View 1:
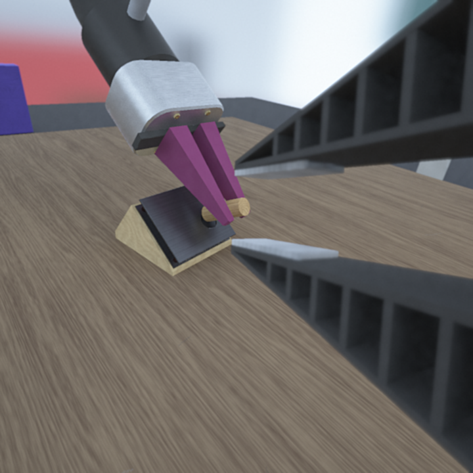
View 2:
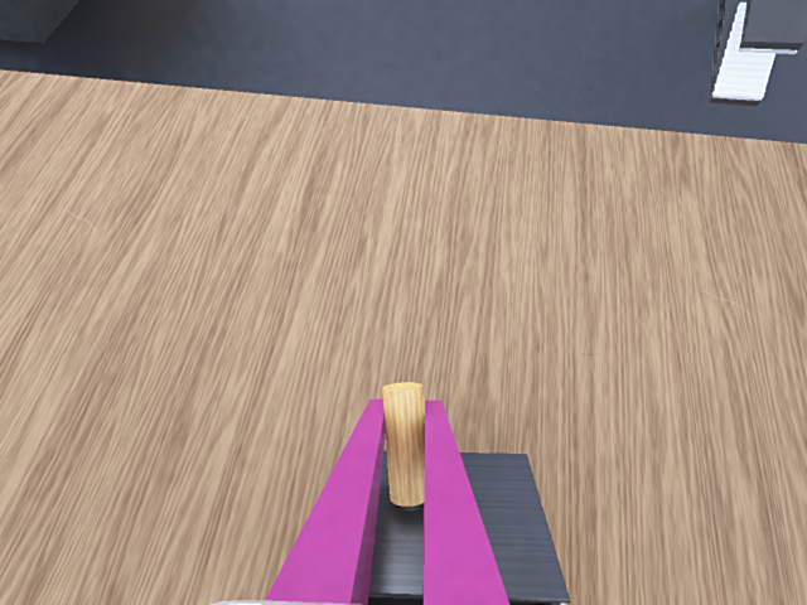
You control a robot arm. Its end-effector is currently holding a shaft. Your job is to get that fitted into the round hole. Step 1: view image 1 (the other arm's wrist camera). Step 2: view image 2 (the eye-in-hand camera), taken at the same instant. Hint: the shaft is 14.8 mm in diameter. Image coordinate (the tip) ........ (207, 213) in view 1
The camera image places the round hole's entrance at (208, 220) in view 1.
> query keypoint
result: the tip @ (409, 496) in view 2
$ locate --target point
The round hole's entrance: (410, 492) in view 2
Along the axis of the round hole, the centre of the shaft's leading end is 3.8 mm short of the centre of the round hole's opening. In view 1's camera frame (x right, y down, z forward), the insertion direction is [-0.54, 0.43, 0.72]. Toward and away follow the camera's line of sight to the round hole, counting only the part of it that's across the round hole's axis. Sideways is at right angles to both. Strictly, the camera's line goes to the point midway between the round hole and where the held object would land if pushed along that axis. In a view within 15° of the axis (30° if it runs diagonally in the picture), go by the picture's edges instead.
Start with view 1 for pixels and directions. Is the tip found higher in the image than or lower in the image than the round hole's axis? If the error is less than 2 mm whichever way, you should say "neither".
higher
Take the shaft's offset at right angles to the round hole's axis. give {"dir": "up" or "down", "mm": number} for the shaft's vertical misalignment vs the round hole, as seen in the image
{"dir": "up", "mm": 4.8}
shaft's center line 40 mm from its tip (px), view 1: (242, 206)
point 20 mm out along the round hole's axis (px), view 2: (410, 454)
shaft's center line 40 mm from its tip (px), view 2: (402, 391)
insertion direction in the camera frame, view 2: [0.01, 0.90, 0.43]
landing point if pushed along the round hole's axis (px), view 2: (409, 503)
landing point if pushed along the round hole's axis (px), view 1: (205, 215)
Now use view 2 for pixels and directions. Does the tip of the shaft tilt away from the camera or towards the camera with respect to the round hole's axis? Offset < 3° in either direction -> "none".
towards
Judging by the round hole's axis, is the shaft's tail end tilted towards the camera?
no
